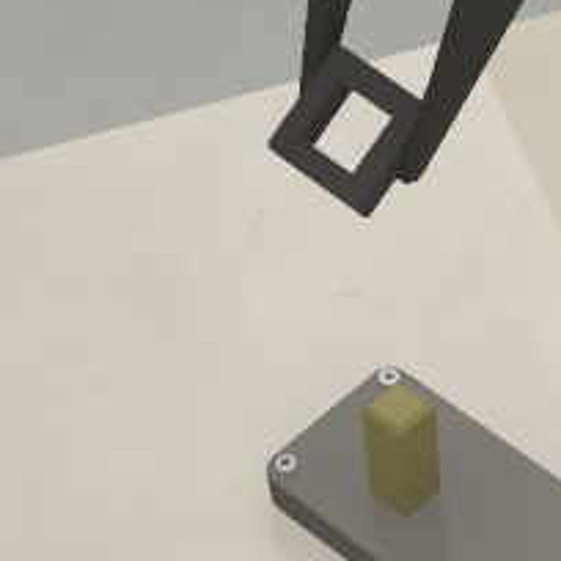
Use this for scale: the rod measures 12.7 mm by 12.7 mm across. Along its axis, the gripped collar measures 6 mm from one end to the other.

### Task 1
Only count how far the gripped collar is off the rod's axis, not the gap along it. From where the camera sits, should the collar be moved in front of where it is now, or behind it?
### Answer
behind
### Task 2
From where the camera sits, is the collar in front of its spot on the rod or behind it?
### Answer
in front
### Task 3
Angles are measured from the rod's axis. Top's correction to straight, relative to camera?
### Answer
26.1° away from the camera.
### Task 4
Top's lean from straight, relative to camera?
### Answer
26.1° toward the camera.
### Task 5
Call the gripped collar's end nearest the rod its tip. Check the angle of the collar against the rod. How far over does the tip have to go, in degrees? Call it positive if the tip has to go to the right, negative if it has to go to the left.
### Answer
-18.9°
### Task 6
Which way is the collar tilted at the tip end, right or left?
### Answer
Right
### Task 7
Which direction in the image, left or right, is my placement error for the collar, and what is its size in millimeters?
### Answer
Left, 4 mm
